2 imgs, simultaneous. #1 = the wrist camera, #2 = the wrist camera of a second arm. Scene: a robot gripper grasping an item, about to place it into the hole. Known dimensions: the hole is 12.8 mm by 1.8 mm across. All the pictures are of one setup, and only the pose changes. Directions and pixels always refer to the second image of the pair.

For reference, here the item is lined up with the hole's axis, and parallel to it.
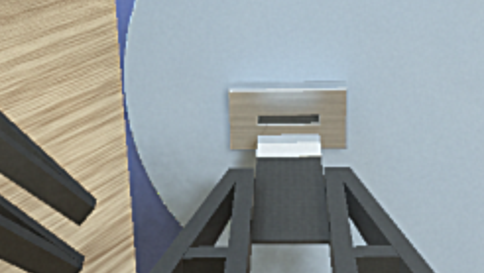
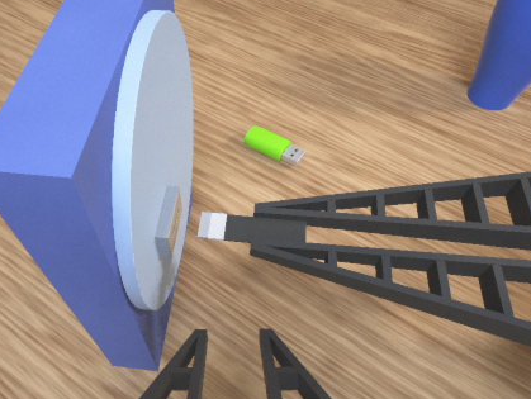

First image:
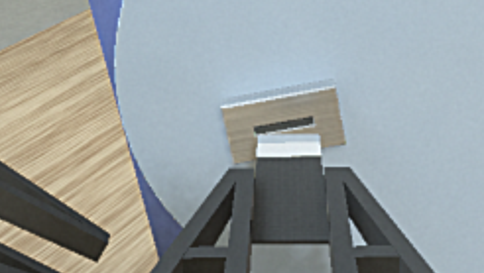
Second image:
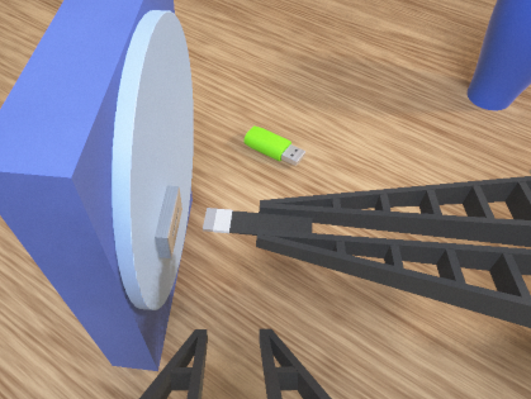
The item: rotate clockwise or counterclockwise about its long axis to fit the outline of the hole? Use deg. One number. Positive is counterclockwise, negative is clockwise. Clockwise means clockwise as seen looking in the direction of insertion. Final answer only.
10

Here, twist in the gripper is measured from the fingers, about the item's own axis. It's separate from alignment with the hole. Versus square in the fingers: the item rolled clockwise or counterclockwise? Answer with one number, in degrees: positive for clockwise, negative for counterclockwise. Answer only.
0

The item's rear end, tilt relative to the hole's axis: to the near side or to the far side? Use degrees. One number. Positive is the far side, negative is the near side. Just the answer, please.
0

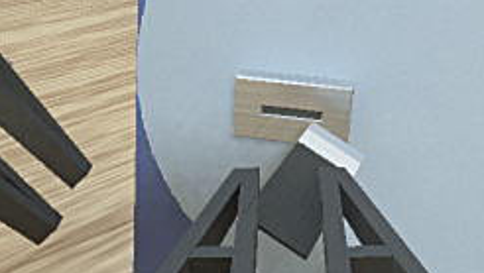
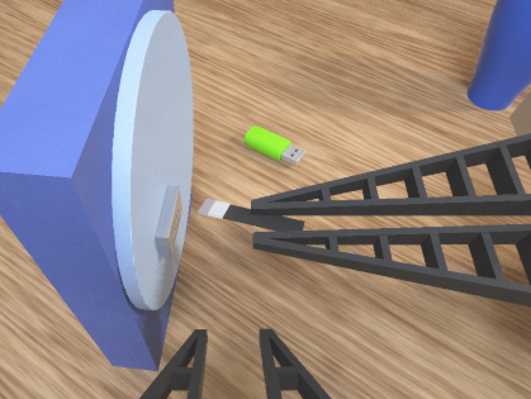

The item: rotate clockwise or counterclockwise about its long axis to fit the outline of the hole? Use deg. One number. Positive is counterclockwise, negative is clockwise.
25

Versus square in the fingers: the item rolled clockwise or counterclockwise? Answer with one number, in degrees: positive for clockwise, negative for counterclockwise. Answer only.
30

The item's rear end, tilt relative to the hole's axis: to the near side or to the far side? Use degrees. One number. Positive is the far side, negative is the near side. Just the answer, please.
-6

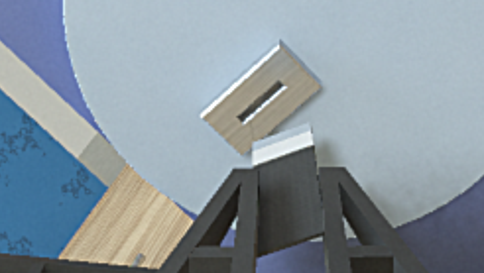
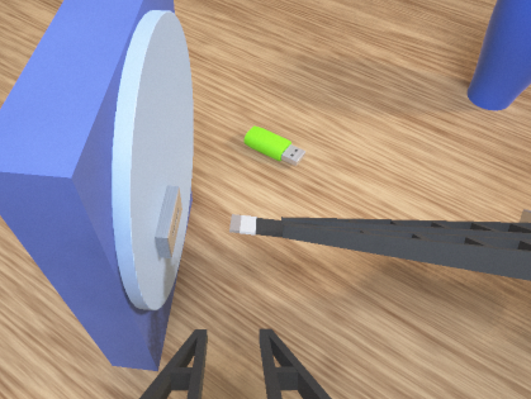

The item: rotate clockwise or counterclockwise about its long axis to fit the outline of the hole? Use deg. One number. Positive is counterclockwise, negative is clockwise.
22

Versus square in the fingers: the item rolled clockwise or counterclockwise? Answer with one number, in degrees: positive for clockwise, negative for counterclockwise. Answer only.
-20

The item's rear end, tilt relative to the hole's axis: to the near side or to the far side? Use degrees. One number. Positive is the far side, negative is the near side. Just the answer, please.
2

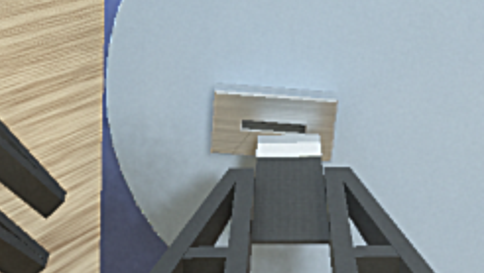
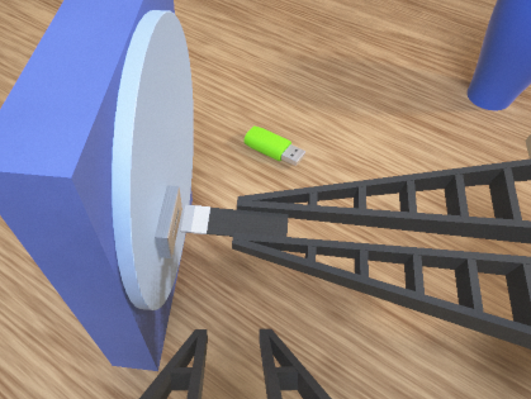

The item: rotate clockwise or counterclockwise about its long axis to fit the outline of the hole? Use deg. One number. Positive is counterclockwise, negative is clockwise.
-6

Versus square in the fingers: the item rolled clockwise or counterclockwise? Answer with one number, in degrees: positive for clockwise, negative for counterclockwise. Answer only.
0

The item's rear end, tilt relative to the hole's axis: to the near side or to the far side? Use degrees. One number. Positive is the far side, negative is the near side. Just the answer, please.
0
